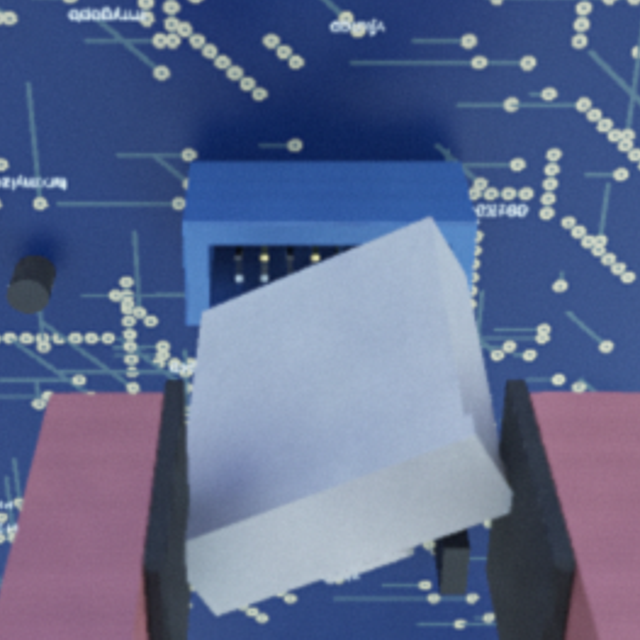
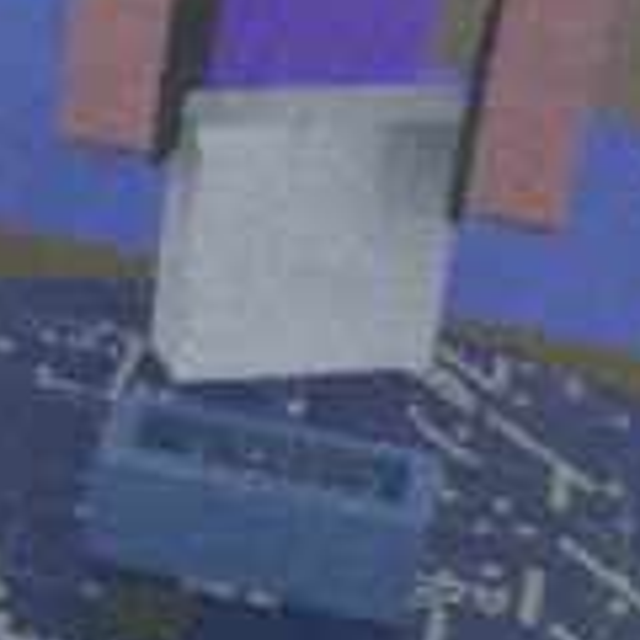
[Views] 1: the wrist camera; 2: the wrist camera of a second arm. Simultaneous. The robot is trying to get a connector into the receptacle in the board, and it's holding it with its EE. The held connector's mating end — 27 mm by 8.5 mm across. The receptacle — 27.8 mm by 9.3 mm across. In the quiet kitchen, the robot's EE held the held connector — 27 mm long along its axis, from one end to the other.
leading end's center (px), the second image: (290, 356)
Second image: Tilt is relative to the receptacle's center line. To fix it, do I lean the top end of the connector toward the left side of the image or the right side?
Right side
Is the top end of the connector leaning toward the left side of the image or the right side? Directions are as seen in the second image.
Left side
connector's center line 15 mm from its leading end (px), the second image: (307, 221)
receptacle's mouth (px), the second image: (270, 453)
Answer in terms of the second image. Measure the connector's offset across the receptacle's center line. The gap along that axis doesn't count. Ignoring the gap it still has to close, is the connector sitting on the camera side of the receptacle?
No
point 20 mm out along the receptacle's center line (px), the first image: (338, 418)
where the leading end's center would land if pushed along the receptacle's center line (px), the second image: (278, 429)
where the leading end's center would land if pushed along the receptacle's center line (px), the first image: (328, 239)
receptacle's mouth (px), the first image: (329, 276)
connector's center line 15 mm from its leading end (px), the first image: (335, 406)
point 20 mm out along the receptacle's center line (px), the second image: (299, 275)
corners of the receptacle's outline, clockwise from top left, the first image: (207, 244), (451, 244), (446, 308), (209, 308)
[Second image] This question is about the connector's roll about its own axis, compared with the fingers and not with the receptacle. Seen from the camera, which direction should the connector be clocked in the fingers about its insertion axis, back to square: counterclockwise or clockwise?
clockwise
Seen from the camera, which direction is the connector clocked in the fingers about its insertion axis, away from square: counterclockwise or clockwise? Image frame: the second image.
counterclockwise
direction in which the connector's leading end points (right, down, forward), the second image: [-0.06, 0.90, 0.43]
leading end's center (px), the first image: (332, 292)
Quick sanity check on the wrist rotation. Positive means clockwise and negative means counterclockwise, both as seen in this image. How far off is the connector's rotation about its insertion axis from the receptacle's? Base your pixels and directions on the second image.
-29°
